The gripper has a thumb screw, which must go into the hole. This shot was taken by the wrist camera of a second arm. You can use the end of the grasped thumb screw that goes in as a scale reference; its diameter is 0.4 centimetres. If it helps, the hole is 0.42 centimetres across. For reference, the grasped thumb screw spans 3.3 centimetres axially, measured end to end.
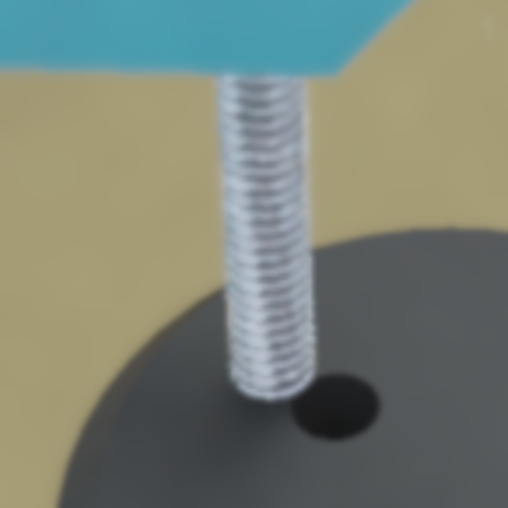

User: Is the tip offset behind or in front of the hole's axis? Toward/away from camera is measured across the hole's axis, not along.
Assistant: behind

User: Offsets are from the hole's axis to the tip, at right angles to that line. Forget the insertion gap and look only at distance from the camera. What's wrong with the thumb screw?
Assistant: Too far from the camera.

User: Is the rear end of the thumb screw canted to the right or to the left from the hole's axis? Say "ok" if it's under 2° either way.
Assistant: ok

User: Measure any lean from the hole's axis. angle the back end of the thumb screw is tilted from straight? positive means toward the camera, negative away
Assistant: -3.8°

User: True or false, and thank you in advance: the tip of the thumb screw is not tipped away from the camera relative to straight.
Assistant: True
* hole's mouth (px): (335, 406)
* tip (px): (272, 372)
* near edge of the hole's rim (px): (338, 441)
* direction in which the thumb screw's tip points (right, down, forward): [-0.02, 0.82, 0.57]

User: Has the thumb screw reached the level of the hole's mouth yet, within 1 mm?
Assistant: yes
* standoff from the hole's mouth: 0.3 mm
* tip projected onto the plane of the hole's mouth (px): (272, 376)
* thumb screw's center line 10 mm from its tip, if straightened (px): (262, 219)
